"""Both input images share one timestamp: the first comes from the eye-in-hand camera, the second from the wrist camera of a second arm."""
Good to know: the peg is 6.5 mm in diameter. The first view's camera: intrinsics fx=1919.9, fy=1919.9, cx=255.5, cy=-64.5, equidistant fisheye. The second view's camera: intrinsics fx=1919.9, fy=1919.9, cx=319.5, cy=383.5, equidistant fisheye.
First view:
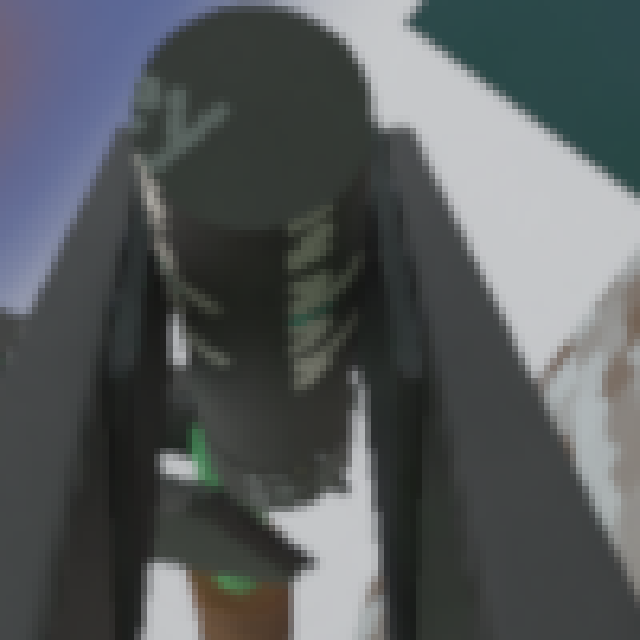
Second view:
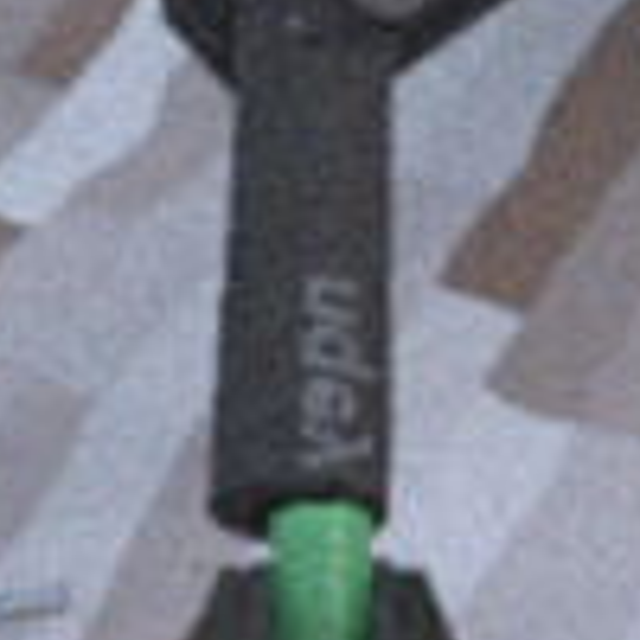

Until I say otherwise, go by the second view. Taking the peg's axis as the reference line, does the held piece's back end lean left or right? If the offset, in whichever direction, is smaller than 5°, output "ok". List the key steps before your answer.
Leading end at x=298, y=517
30 mm back along its center line: x=313, y=137
If it were straight, that would be at x=297, y=138
The difference has a component of 16.0 px right
At about 13.53 px/mm, that's 16.0 / 13.53 = 1.2 mm
Its back end leans asin(1.2 / 30) = 2° that way, so its leading end points left
=> ok
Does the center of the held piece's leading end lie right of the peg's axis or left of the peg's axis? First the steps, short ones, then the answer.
Leading end at x=298, y=517, peg at x=321, y=523
Gap along the axis ≈ 2.0 mm
Pushed straight on, it lands at x=298, y=545
Its miss has a component of 23.3 px left
Scale that way ≈ 15.25 px/mm
Offset = 23.3 / 15.25 = 1.5 mm
=> left
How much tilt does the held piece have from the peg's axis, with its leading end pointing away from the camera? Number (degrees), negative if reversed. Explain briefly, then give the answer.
Leading end at x=298, y=517
30 mm back along its center line: x=313, y=137
If it were straight, that would be at x=297, y=138
The difference has a component of 1.0 px towards the camera
At about 7.3 px/mm, that's 1.0 / 7.3 = 0.1 mm
Its back end leans asin(0.1 / 30) = 0° that way
=> 0
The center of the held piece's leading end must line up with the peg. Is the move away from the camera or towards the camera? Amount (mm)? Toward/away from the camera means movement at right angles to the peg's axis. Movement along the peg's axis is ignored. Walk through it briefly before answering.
The second view: leading end at x=298, y=517, peg at x=321, y=523
The first view: leading end at x=279, y=440, peg at x=228, y=443
Let g be the gap along the axis, d the offset away from the second view's camera, and s the offset to the right in the second view
s ≈ -1.5 mm
In the second view it looks 0.4 mm out along the axis: 0.93 g - 0.36 d = 0.4
In the first view it looks 4.3 mm across the axis (right is positive): 0.87 d - 0.49 s = 4.3
Solving: g = 2.0 mm, d = 4.1 mm
=> 4.1 mm towards
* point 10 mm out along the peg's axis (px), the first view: x=225, y=412
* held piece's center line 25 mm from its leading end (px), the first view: x=273, y=364
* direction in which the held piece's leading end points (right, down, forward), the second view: [-0.03, 0.90, -0.43]
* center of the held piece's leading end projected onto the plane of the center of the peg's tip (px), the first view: x=279, y=446
